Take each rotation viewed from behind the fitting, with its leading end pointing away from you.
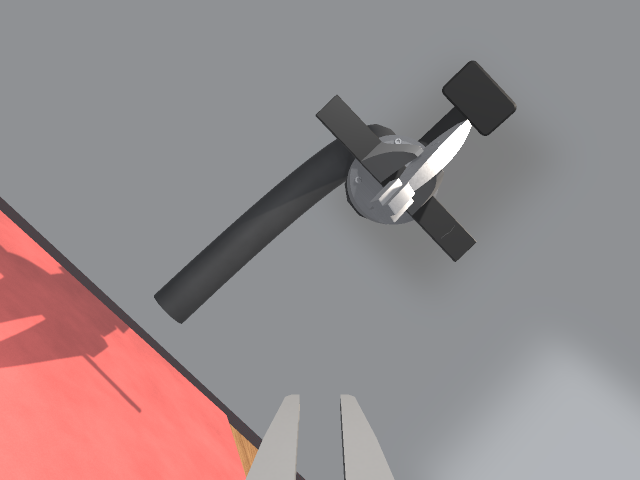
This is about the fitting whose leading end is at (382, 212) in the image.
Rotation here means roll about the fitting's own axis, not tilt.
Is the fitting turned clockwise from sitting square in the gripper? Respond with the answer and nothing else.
No
